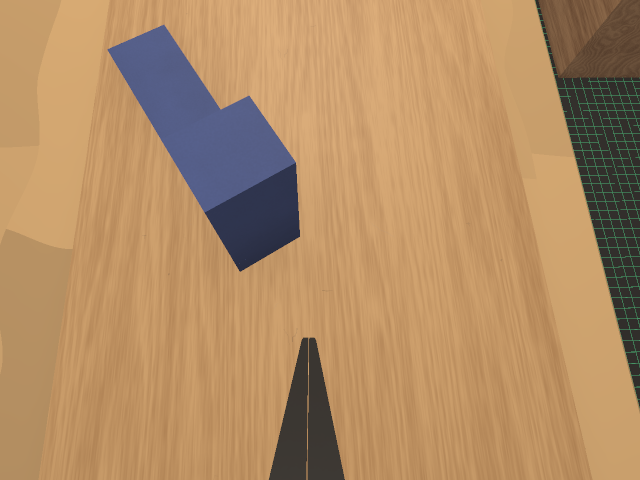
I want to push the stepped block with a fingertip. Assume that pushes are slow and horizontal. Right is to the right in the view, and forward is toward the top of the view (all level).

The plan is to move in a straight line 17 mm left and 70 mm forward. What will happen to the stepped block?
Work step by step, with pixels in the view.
The push goes from (308, 341) to (262, 144).
In the view, it goes mostly up.
The center of mass is at (219, 163). Projected to the push's height, it's at (200, 116).
The push's line passes right of the center of mass.
Pushing up, right of the center of mass, turns it counterclockwise.
Answer: It slides, and turns counterclockwise by about 10° (seen from above).

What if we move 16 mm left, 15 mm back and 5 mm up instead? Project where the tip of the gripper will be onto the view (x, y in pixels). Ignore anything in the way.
(250, 393)

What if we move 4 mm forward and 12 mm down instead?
(308, 333)
